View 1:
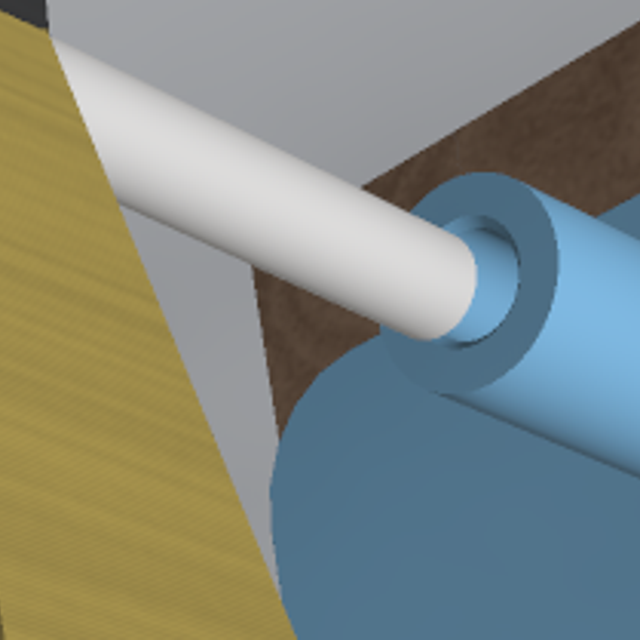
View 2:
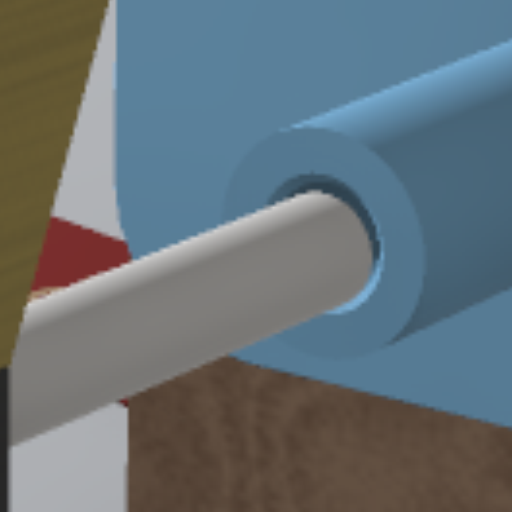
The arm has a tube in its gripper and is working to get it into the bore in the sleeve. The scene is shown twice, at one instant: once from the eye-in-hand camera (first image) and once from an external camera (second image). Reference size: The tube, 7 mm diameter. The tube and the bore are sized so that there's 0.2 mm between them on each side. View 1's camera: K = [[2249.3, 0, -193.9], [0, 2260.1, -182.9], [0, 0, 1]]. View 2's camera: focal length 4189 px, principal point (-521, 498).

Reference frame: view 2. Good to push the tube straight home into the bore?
Not yet. Move the tube 0.1 cm away from the viewer. Then slide it straight in.
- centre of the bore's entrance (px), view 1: (464, 281)
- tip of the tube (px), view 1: (431, 285)
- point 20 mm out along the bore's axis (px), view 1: (237, 177)
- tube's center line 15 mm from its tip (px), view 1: (265, 207)
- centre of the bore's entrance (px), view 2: (321, 244)
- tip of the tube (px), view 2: (322, 249)
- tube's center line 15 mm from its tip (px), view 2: (167, 313)
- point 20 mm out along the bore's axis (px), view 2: (120, 330)
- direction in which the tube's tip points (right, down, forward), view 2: [0.71, -0.28, 0.64]
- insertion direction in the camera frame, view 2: [0.70, -0.28, 0.66]
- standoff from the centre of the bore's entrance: 0.2 cm
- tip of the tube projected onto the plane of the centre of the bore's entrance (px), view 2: (339, 242)
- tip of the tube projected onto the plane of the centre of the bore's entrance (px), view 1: (450, 294)
